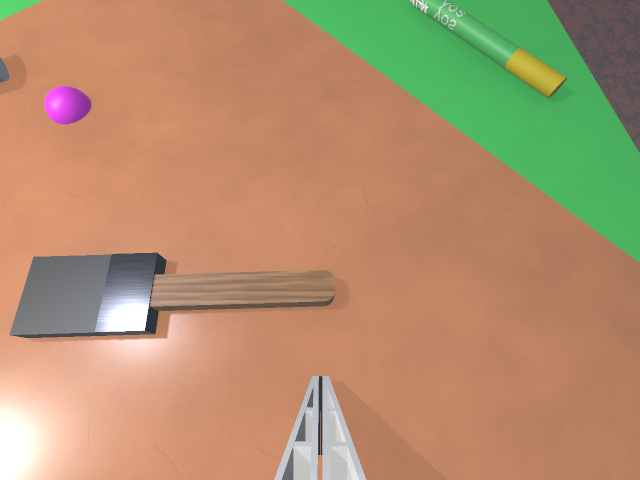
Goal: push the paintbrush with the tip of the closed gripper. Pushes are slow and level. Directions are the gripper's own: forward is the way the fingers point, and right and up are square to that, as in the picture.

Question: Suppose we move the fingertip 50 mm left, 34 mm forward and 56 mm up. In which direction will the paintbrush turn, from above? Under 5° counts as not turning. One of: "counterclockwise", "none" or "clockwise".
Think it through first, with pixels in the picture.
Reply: The push goes from (320, 392) to (234, 268).
In the picture, it goes mostly up.
The center of mass is at (154, 293).
The push's line passes right of the center of mass.
Pushing up, right of the center of mass, turns it counterclockwise.
Answer: counterclockwise

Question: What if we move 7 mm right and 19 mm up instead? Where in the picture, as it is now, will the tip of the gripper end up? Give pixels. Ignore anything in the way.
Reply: (334, 356)

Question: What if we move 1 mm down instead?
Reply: (320, 394)

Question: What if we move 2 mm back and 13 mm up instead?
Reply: (320, 371)
